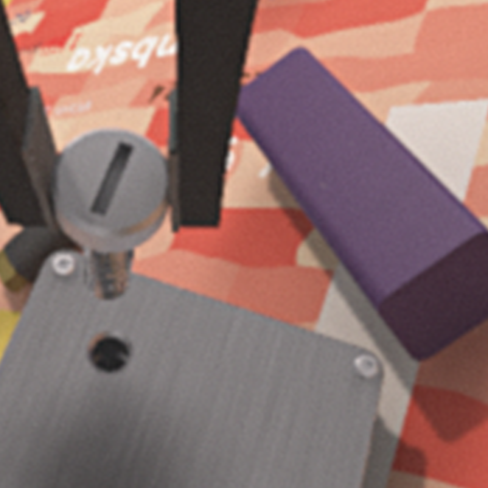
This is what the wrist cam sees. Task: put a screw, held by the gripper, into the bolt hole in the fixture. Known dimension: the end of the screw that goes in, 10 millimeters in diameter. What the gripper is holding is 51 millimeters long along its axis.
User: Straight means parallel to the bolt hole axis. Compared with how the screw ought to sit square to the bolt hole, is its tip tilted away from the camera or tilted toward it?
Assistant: Away from the camera
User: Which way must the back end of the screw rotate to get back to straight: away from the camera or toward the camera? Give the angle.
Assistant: Away from the camera, 6°
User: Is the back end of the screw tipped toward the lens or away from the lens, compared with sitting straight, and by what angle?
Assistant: Toward the lens, 6°
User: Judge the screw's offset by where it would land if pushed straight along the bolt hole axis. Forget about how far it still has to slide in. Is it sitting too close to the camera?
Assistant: No
